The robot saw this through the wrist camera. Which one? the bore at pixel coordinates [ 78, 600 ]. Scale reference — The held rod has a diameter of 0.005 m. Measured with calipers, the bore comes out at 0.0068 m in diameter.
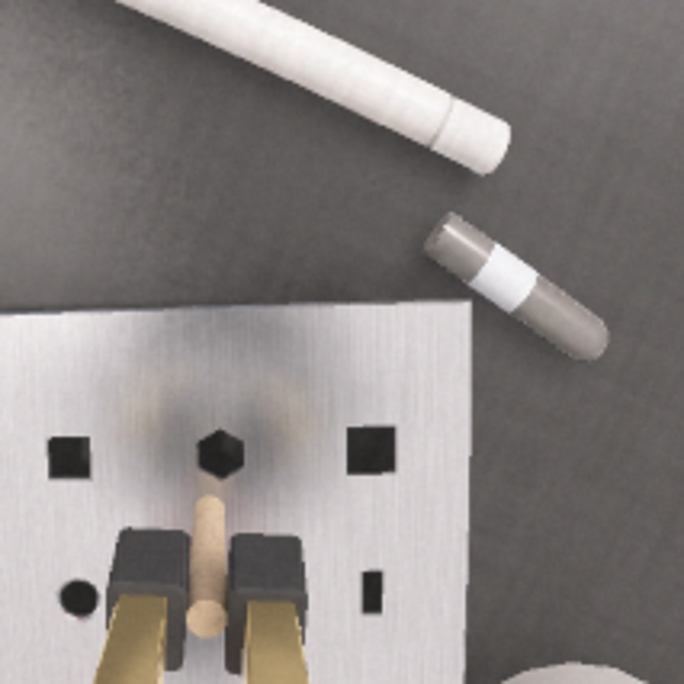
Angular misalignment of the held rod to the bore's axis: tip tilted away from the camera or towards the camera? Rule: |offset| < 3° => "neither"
neither

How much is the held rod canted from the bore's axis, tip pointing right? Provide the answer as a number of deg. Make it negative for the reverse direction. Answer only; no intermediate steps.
-0.3

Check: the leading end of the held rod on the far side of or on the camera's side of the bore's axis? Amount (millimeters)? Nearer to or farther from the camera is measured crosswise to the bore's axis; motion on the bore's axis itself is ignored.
Camera's side, 20.8 mm

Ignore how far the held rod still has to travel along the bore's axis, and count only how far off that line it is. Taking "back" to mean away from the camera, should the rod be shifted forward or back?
back

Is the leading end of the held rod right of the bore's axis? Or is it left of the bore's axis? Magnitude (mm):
Right, 18.0 mm

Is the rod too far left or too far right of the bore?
right
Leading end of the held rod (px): (209, 510)
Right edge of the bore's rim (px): (97, 605)
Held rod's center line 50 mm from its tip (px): (206, 617)
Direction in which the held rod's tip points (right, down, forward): [0.00, -0.14, 0.99]
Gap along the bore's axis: 0.2 mm
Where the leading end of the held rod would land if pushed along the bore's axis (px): (209, 510)
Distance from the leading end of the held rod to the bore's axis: 27.5 mm
